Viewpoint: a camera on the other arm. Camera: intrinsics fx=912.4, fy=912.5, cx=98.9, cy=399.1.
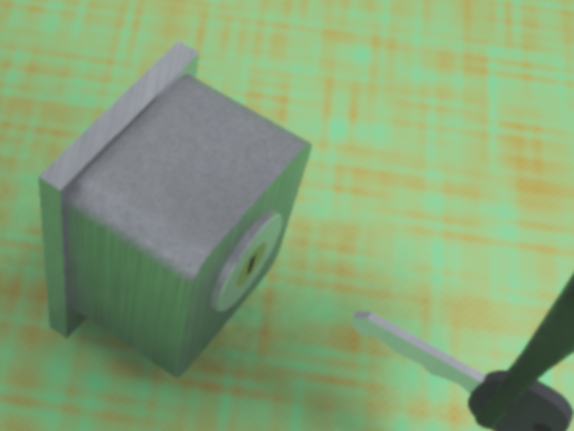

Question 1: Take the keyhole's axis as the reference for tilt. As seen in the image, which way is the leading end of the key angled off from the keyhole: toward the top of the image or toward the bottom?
bottom
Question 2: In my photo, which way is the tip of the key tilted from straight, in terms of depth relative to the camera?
Toward the camera
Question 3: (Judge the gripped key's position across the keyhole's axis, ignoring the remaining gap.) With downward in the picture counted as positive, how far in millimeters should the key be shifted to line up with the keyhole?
+2 mm
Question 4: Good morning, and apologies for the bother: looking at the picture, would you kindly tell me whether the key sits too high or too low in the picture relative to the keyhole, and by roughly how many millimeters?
Too high, by 2 mm
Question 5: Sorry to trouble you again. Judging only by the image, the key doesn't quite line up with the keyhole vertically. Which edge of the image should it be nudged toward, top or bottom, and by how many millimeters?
Bottom, 2 mm
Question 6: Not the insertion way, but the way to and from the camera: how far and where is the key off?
8 mm too close to the camera
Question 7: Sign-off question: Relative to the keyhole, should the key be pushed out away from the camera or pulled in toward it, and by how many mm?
Out away from the camera, 8 mm
